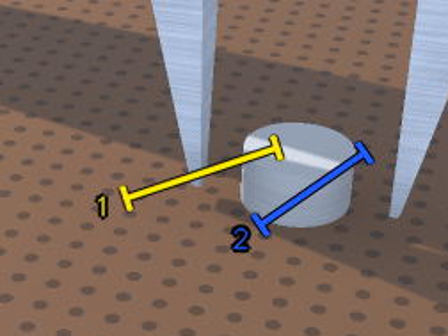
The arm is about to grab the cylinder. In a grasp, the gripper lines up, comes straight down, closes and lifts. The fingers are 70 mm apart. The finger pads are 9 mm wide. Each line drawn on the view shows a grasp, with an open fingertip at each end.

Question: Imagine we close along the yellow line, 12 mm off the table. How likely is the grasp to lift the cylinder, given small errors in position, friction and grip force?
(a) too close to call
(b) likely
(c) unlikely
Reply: c
